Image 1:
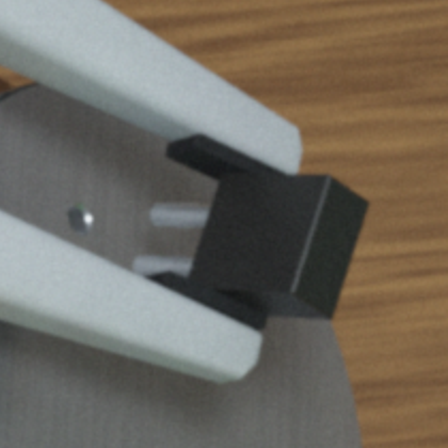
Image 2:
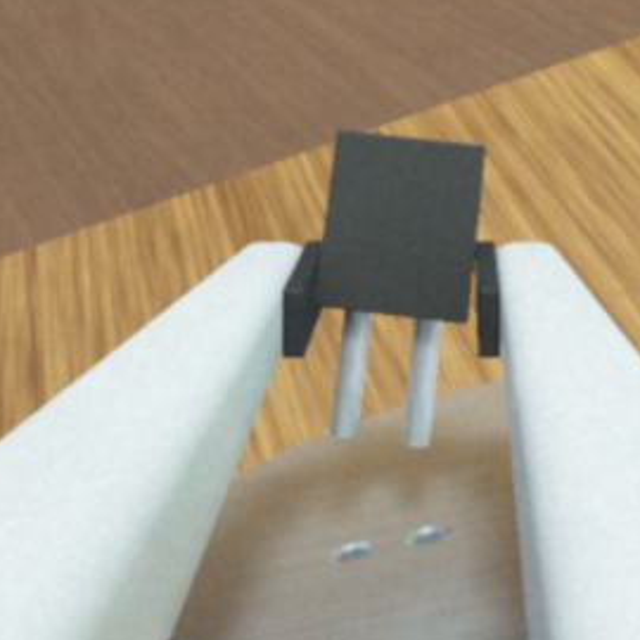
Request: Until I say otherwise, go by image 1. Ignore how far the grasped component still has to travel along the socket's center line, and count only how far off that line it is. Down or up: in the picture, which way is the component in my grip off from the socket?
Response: down
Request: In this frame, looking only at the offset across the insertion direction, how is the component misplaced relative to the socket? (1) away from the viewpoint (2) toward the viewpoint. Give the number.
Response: 1
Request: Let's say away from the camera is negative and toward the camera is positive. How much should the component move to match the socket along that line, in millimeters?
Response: +3.8 mm
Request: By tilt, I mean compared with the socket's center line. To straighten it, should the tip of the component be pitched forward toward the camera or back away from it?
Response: The tip should be pitched forward toward the camera.
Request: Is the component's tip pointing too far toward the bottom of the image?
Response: No
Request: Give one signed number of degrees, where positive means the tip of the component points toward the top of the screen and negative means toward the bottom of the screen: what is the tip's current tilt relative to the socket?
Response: 15
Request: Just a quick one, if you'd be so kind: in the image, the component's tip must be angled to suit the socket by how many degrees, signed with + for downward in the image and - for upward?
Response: +15°
